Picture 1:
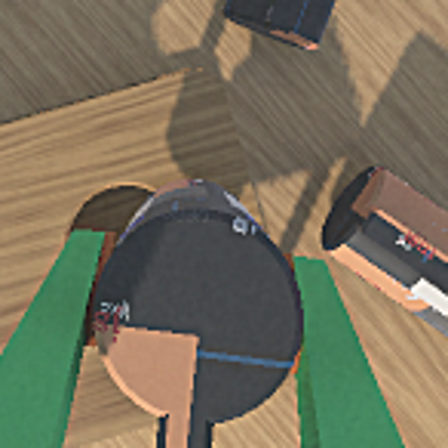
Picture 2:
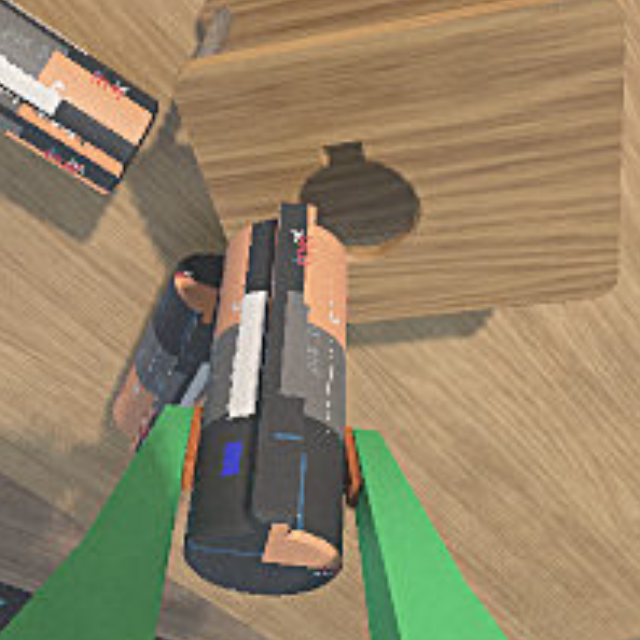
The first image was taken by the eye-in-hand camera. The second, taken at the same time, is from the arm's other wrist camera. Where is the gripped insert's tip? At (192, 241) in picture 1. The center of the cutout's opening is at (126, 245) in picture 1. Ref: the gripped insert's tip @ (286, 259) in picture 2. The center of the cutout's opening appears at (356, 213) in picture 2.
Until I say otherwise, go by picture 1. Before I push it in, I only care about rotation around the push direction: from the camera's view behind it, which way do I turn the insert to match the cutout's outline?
Counterclockwise
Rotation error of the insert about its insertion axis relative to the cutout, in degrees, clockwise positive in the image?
+22
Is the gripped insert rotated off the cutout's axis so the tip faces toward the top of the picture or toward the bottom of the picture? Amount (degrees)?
down, 5°
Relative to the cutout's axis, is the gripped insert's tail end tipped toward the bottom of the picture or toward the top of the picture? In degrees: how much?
up, 5°
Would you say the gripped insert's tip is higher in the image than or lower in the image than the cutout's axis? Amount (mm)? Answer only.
higher, 4.0 mm
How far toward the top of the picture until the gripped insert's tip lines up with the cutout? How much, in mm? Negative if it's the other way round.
-4.0
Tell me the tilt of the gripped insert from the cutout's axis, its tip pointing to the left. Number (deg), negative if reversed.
-3
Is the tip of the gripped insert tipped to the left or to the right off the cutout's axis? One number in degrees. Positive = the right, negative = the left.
+3
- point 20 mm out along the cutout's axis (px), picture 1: (124, 266)
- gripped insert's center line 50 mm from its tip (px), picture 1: (195, 284)
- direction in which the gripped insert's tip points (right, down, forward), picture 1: [0.05, 0.10, 0.99]
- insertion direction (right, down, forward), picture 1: [0.00, 0.01, 1.00]
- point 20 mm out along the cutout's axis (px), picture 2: (352, 270)
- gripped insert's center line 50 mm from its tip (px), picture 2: (271, 450)
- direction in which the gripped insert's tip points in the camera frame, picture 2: [0.06, -0.77, 0.64]
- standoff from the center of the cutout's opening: 14.1 mm
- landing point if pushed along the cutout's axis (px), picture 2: (292, 221)
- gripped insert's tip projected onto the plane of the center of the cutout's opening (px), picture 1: (188, 228)
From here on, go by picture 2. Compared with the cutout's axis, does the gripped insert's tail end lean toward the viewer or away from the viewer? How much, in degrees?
away, 5°
